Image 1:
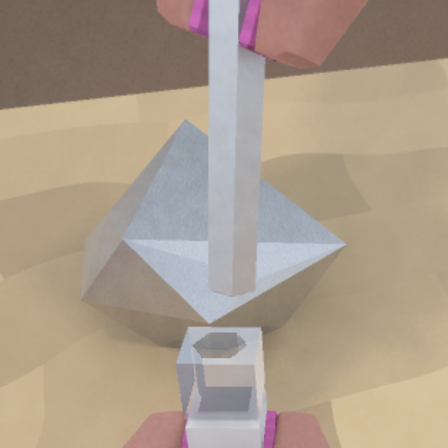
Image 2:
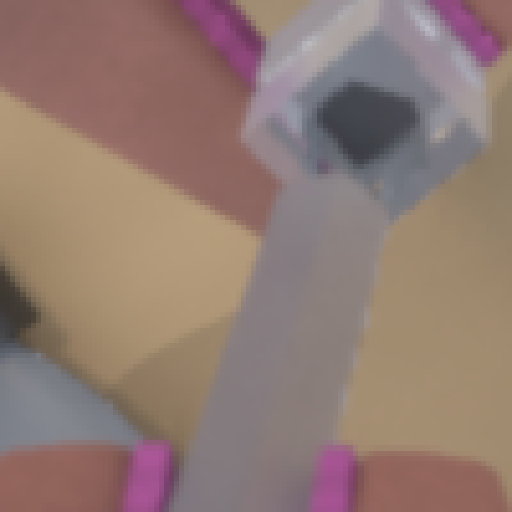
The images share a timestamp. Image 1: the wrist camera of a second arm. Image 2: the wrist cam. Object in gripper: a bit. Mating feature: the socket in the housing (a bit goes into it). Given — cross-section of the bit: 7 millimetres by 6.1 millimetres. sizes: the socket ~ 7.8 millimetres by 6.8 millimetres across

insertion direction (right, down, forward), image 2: [-0.05, -0.36, 0.93]
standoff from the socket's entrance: 9.1 mm

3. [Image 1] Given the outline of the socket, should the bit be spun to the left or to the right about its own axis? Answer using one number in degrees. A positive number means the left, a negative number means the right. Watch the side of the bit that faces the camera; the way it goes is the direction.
-22.0

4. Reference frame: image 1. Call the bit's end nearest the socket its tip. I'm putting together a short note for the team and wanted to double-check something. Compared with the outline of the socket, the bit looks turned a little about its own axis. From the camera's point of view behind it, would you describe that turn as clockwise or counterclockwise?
Clockwise
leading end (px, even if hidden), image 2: (331, 224)
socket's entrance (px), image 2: (364, 142)
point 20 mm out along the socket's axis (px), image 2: (349, 260)

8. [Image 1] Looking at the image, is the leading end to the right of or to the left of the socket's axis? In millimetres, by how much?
right, 2.4 mm

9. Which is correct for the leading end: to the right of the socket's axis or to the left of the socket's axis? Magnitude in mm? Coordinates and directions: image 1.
right, 2.4 mm
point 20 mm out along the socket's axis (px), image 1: (204, 209)
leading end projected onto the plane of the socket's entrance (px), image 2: (339, 173)

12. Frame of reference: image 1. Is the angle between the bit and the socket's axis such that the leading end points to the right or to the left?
left
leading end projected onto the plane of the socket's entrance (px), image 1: (237, 343)
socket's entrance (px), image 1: (219, 345)
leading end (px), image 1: (231, 286)
